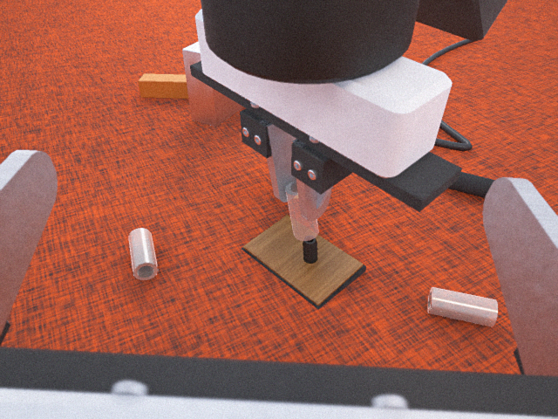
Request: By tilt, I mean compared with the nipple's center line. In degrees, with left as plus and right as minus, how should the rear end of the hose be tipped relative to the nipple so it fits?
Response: -4.7°
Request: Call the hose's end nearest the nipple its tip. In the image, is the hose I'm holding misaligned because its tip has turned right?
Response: Yes
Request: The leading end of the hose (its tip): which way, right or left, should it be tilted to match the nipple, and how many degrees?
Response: Left, 4.7°
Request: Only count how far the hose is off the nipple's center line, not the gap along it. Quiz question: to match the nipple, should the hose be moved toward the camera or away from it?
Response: Away from it
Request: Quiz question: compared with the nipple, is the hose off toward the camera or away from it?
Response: Toward it
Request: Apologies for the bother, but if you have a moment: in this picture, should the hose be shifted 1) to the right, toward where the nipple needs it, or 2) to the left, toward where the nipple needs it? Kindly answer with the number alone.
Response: 1
